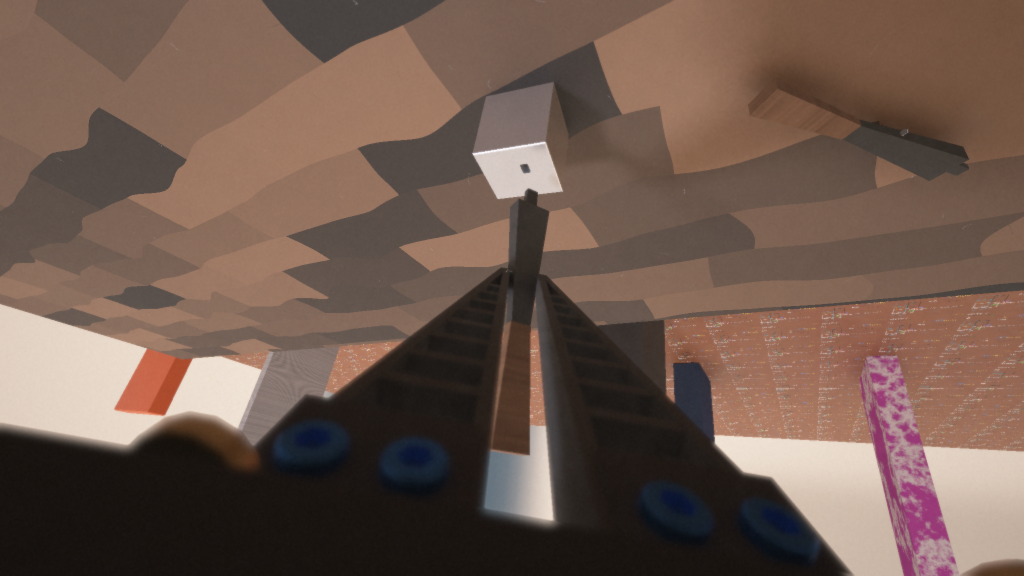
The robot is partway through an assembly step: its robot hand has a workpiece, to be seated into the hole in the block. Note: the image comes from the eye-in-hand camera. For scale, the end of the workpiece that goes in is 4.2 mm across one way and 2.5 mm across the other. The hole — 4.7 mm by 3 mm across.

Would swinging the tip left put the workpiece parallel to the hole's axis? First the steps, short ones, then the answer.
Tip at x=531, y=191
50 mm back along its center line: x=517, y=329
If it were straight, that would be at x=511, y=327
The difference has a component of 6.5 px right
At about 3.44 px/mm, that's 6.5 / 3.44 = 1.9 mm
Its tail end leans asin(1.9 / 50) = 2° that way, so its tip points left
Answer: No
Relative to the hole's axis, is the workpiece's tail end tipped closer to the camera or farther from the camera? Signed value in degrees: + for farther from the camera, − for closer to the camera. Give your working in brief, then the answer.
If it were straight, the workpiece would be seen about 51° from end-on
It's seen about 52° from end-on
Its tail end leans 52 - 51 = 1° farther from the camera, so its tip points closer to the camera
Answer: 1
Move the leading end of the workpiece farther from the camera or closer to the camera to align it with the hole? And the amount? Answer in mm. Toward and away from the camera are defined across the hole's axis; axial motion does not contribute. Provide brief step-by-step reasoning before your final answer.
Tip at x=531, y=191, hole at x=525, y=168
Gap along the axis ≈ 11.1 mm
Pushed straight in, it lands at x=535, y=167
Its miss has a component of 2.8 px closer to the camera
Scale that way ≈ 1.96 px/mm
Offset = 2.8 / 1.96 = 1.4 mm
Answer: Farther, 1.4 mm
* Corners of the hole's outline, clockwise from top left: x=519, y=164, x=527, y=163, x=531, y=172, x=523, y=173
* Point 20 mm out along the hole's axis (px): x=518, y=213
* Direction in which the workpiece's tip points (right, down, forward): [0.11, -0.90, 0.43]
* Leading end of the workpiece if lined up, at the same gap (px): x=521, y=193
